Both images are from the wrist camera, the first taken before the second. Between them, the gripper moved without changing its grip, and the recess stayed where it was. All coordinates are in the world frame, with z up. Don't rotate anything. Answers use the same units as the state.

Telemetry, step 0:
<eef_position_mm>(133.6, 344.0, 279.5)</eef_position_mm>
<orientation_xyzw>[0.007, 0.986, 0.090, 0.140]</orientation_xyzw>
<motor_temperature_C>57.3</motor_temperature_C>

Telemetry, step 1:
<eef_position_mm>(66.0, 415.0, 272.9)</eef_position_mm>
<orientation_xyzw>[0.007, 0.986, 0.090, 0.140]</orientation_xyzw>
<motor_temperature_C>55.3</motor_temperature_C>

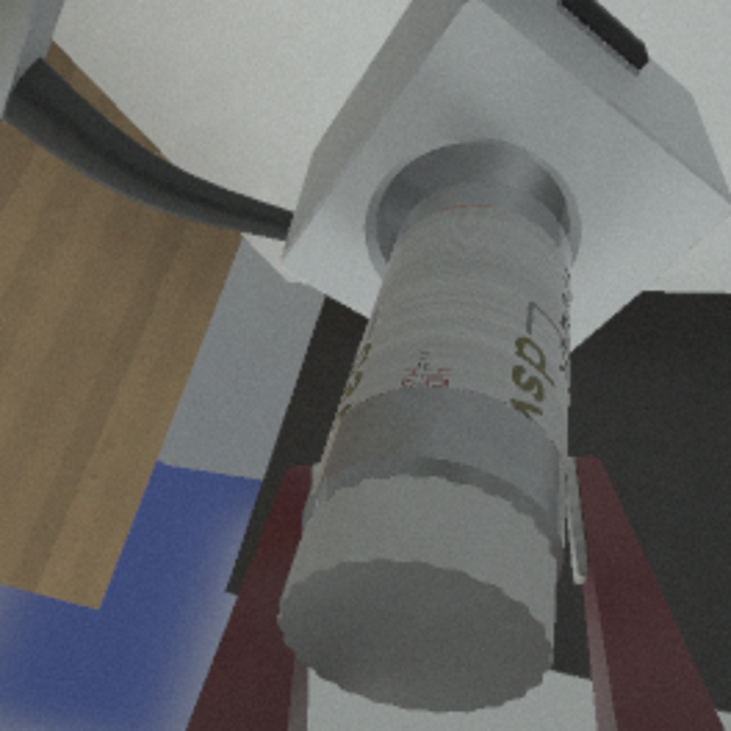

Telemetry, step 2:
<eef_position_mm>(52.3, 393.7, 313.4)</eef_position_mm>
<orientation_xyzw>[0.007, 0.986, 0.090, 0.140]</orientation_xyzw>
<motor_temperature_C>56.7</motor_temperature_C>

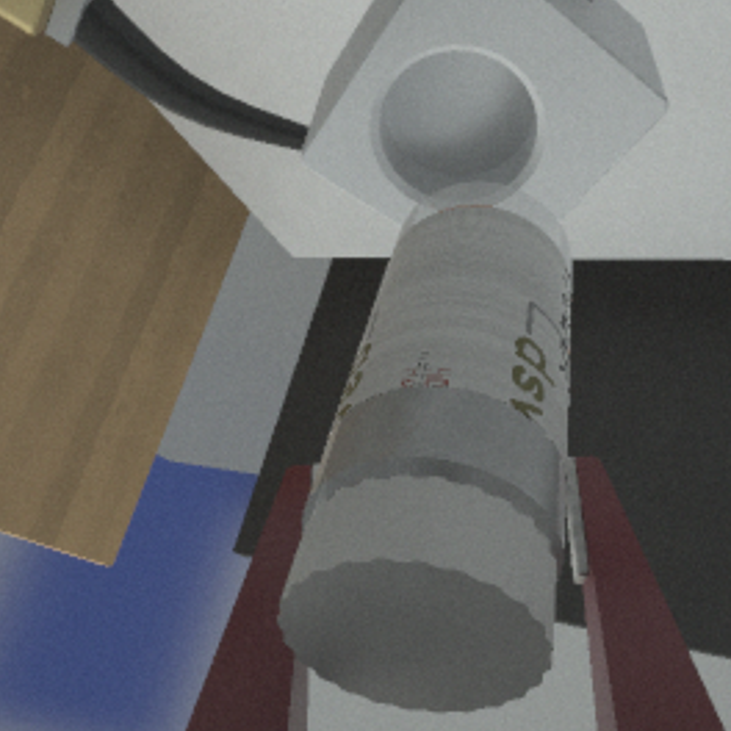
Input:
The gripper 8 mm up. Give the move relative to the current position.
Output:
(0.0, 0.0, 8.0)
